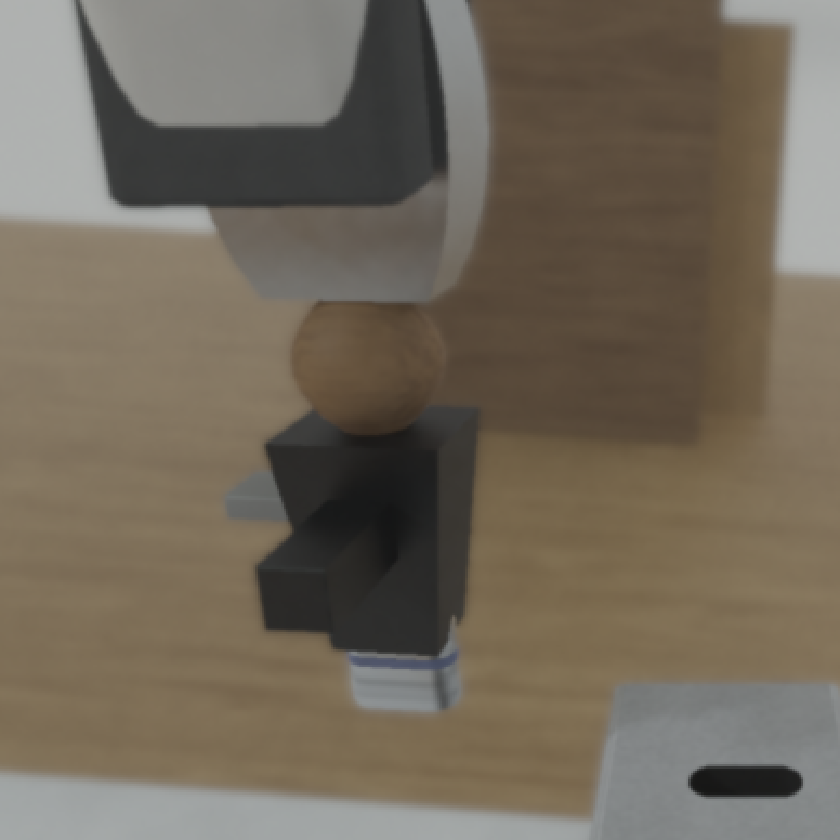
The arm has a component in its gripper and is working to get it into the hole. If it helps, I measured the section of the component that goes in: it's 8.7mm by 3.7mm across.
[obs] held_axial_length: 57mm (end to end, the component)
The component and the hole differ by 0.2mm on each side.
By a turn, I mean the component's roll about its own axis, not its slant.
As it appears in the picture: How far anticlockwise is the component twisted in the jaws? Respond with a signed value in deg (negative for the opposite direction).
-10
